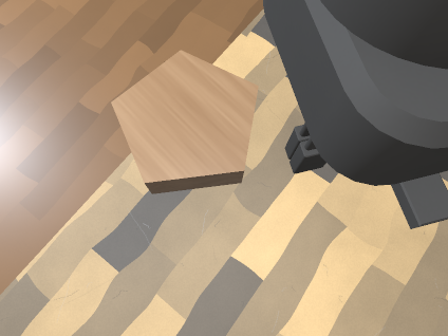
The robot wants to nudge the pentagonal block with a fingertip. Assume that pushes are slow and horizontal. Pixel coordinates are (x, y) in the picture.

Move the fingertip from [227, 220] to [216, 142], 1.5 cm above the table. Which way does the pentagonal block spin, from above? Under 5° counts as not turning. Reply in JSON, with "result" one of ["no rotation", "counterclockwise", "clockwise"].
{"result": "counterclockwise"}
